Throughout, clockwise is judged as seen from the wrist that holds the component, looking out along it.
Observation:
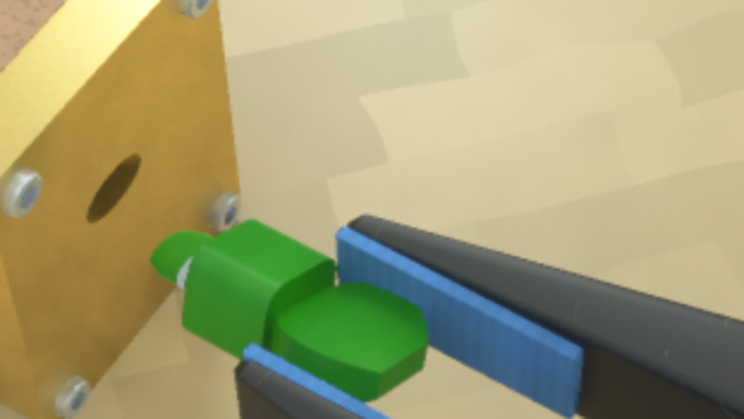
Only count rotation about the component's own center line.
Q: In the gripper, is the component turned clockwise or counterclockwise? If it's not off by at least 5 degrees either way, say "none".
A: Clockwise
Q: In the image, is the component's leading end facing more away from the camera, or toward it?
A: Away
